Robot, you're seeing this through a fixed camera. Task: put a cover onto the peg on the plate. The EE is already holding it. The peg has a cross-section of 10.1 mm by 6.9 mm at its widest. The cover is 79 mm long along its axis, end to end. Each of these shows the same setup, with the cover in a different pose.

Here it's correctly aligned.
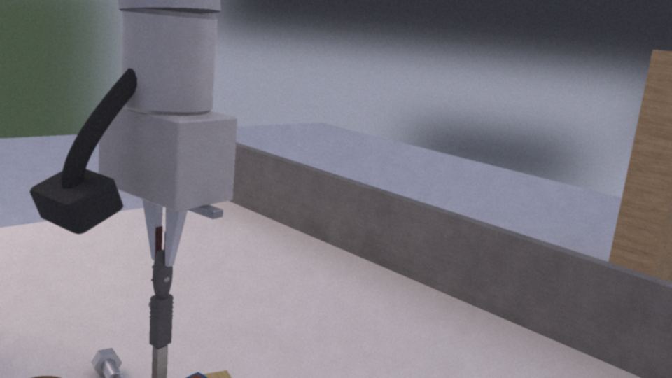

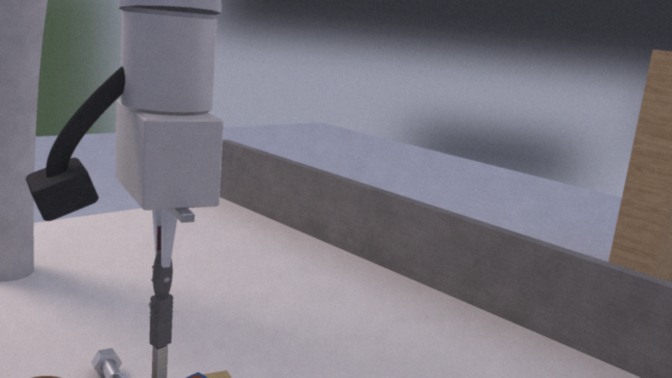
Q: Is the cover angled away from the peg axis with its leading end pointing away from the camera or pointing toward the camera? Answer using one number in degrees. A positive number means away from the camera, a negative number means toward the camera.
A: 0

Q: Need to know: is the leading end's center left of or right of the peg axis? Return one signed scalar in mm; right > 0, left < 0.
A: 0
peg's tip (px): (160,345)

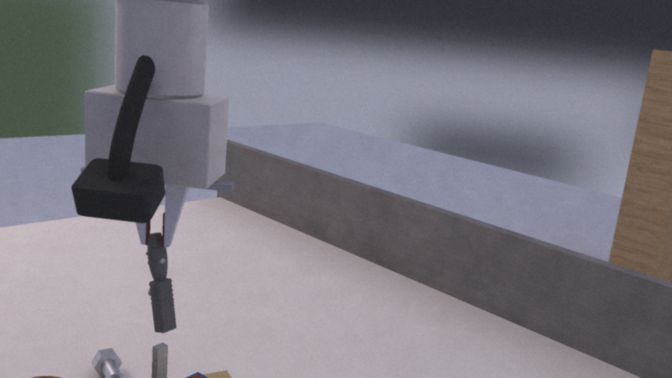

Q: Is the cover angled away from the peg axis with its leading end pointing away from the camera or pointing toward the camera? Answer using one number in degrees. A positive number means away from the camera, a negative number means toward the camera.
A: -12

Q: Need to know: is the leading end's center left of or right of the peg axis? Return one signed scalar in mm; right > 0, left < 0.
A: 4
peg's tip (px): (160,345)

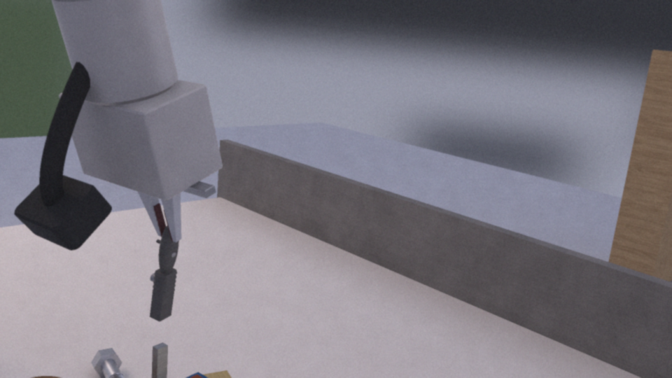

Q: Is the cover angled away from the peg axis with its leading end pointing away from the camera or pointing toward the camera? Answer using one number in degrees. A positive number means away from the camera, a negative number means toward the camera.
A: 6

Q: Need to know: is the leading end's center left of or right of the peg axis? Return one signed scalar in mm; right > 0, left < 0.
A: -1
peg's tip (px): (160,345)

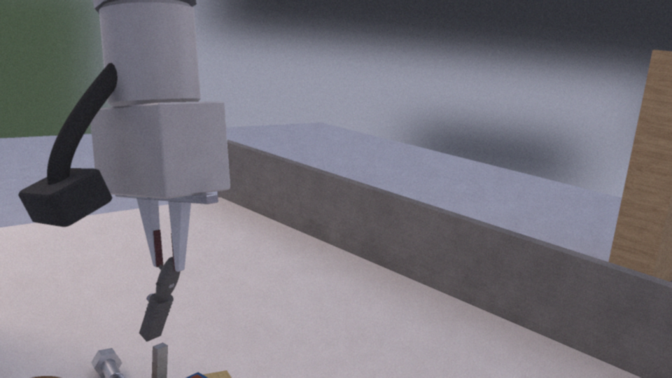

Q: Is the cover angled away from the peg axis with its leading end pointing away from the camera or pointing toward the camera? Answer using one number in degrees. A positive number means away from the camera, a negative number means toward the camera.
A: 19

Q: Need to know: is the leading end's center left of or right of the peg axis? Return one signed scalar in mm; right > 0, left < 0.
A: -8
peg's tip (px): (160,345)

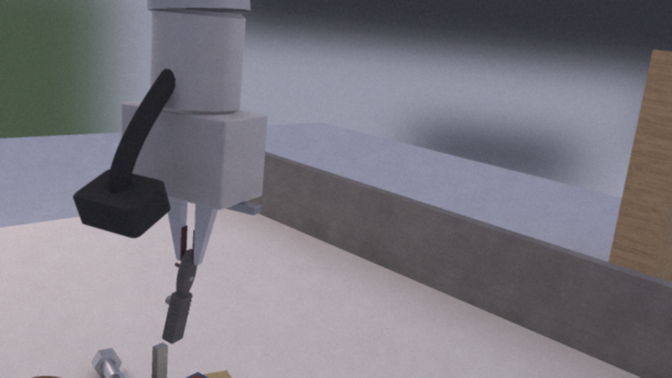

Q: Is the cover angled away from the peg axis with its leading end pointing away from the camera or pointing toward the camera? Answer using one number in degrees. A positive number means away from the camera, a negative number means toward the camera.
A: 5

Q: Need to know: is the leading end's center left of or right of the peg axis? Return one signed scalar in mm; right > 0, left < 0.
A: 9
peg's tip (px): (160,345)
